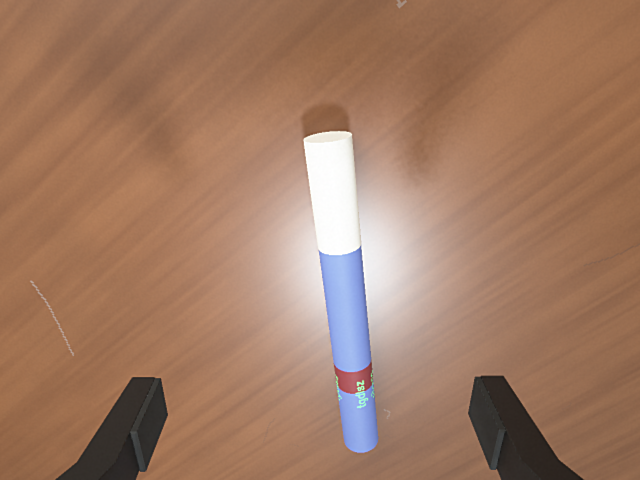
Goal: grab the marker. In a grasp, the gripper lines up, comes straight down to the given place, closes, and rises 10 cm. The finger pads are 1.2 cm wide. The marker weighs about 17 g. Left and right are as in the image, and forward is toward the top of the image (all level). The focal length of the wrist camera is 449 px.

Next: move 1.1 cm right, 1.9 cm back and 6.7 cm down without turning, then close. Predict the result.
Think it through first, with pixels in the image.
Open fingertips: [251, 309] and [440, 308]
Their height above the table: 0.6 cm
Way in: clear.
The fingers overlap it by 1.0 cm from their tips.
Width at the pads: 1.6 cm
Once gripped, the pads press on it head-on.
Weight: about 17 g
Center of mass: [346, 311], 0.0 cm horizontally from the middle of where it's gripped
The pads can hold that.
Answer: It's held firmly, and lifts cleanly.

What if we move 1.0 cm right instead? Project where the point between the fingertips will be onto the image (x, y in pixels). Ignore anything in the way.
[357, 395]

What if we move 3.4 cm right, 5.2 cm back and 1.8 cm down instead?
[421, 474]

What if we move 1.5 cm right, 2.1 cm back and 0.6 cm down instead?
[371, 437]

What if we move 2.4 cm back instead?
[318, 462]

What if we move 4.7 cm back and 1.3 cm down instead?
[318, 476]

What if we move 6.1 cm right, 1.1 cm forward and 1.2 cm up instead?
[600, 398]
